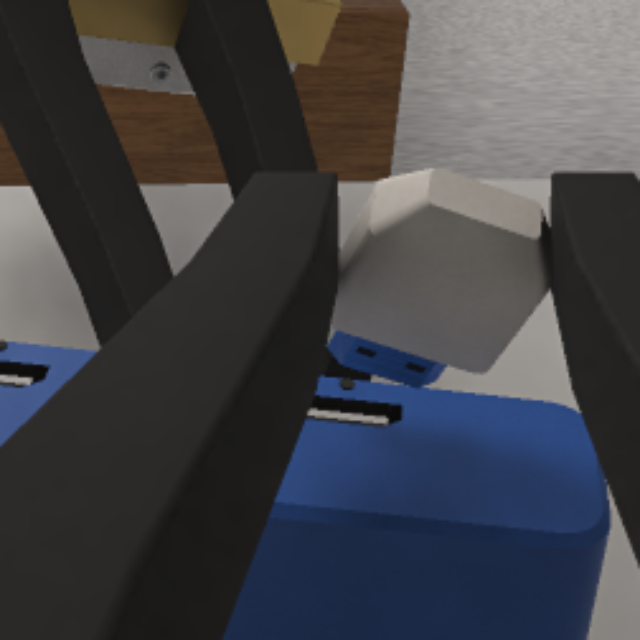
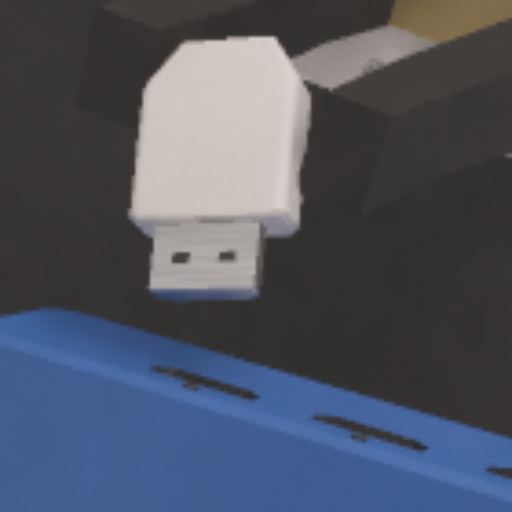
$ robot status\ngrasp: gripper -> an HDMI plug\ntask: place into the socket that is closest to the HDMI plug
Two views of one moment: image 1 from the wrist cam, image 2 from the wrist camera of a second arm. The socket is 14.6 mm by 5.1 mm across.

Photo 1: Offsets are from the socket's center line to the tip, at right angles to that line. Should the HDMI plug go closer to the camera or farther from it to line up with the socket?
Farther
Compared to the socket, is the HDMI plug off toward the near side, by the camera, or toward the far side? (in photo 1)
Toward the near side, 3.3 mm.
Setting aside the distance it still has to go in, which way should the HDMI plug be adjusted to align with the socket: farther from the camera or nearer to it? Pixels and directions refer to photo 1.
Farther
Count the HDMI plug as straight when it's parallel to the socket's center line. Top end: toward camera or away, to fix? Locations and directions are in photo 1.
away
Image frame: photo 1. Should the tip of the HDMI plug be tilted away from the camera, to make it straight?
No
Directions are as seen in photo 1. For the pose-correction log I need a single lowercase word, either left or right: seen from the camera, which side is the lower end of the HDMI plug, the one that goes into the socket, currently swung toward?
left
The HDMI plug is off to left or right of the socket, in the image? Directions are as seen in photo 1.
Right
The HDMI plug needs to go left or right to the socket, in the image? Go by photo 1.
Left
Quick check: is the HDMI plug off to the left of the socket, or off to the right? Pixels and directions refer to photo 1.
It's off to the right.
